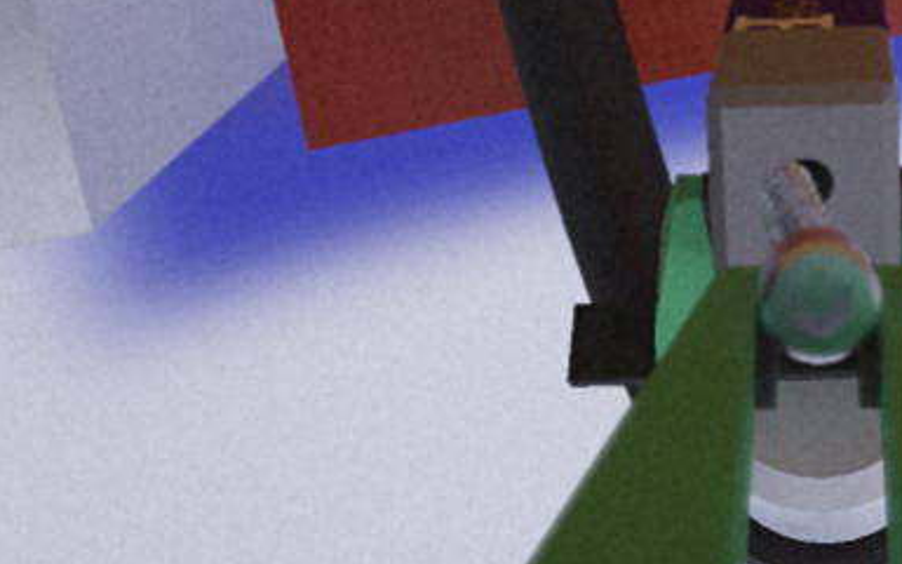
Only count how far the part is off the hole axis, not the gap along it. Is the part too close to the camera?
Yes.
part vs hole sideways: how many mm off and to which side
2.4 mm, left
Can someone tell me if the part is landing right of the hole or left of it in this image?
It's landing left of it.
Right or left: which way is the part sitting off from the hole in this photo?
left
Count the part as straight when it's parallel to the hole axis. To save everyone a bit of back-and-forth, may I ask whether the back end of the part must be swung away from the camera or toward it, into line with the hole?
Away
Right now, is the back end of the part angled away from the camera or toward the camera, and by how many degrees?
Toward the camera, 15 degrees
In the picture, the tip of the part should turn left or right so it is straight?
right
